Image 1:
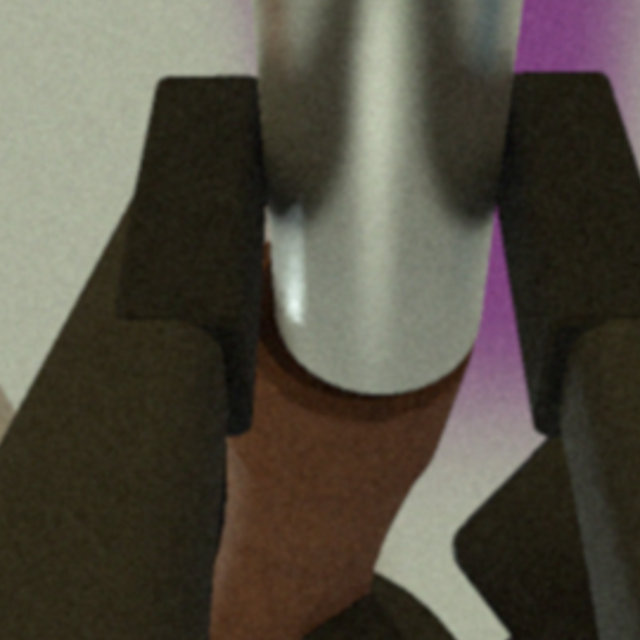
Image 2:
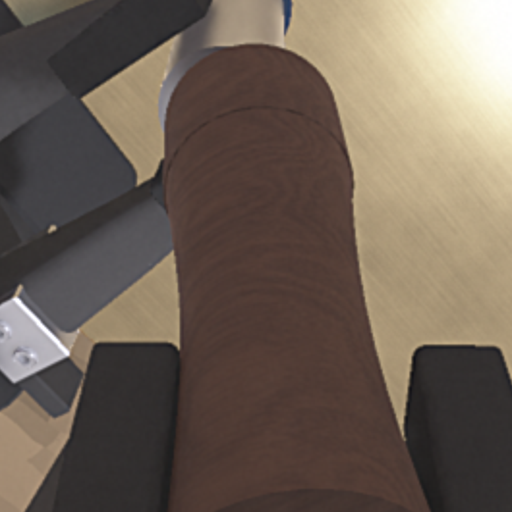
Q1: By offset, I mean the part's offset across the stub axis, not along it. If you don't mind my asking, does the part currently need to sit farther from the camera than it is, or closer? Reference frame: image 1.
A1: closer
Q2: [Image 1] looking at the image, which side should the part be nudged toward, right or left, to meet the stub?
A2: right
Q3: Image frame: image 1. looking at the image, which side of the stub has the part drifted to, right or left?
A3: left
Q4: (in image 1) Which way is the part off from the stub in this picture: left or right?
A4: left
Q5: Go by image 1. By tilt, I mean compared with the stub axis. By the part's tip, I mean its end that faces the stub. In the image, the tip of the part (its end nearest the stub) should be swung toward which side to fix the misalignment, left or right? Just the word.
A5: left
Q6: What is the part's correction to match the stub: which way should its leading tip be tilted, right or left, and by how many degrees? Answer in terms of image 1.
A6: Left, 8 degrees
